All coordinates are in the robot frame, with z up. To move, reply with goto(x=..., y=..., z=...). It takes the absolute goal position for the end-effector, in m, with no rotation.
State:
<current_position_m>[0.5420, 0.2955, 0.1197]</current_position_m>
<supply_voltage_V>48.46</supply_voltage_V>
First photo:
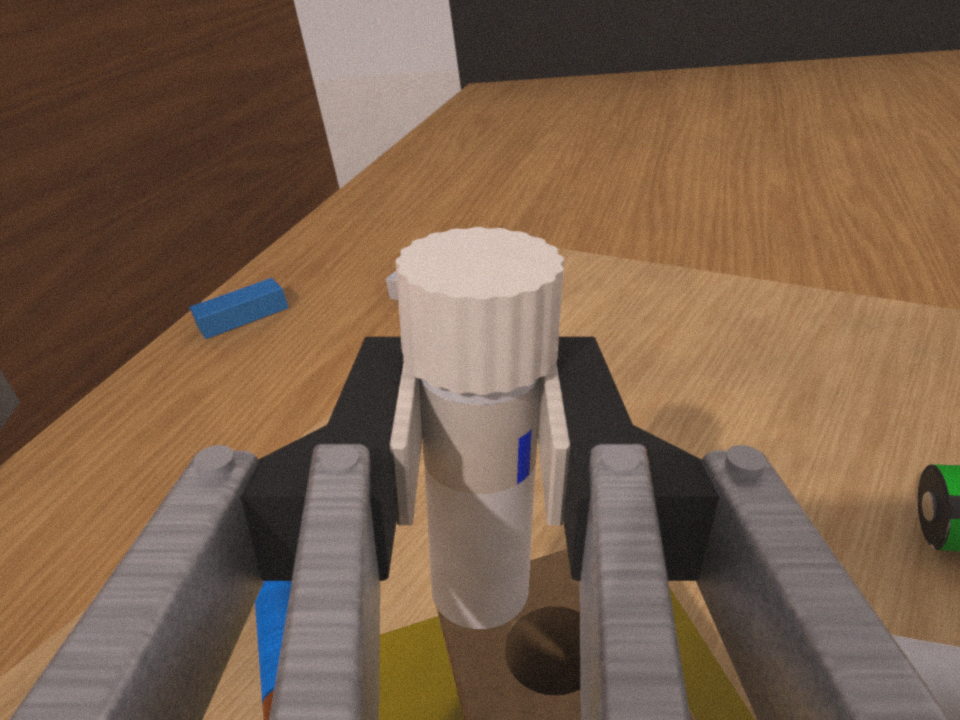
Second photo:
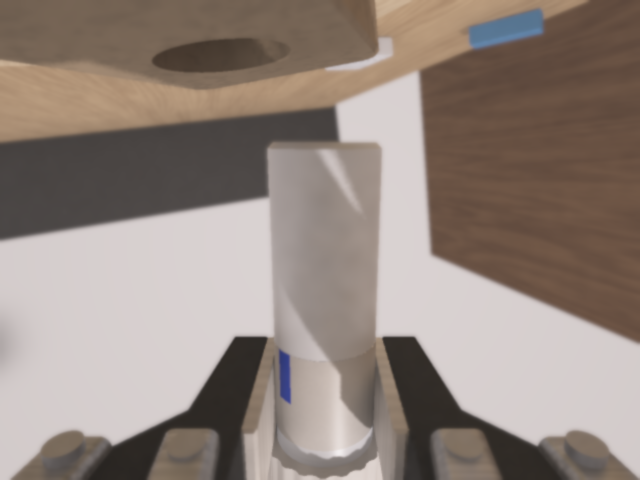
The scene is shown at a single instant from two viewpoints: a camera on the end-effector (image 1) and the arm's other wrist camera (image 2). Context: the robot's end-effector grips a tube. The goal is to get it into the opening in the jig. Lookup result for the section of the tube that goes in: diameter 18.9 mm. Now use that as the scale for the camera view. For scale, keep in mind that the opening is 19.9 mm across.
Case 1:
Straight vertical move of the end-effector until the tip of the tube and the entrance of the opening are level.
goto(x=0.5420, y=0.2955, z=0.1059)
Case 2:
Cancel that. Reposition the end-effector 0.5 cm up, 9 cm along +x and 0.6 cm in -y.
goto(x=0.6320, y=0.2895, z=0.1247)
